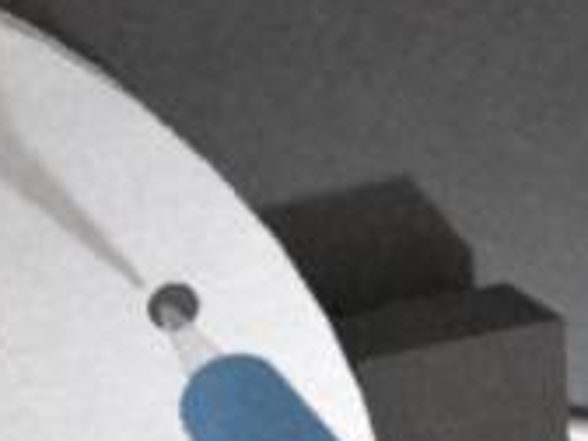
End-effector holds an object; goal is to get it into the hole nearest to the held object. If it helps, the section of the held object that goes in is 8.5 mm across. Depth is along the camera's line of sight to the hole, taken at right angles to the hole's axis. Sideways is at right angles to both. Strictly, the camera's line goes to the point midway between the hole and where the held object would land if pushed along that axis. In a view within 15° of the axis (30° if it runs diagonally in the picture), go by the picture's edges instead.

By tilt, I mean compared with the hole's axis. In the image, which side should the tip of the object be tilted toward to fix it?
Right
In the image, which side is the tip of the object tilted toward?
Left
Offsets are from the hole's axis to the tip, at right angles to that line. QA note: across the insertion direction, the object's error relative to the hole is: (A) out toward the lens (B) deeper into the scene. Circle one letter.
A
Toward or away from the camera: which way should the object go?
Away from the camera
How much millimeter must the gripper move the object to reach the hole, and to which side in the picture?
1.5 mm to the right
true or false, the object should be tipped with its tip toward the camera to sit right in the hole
false
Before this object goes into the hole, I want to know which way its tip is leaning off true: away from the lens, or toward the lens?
Toward the lens
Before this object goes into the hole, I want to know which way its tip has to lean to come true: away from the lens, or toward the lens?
Away from the lens
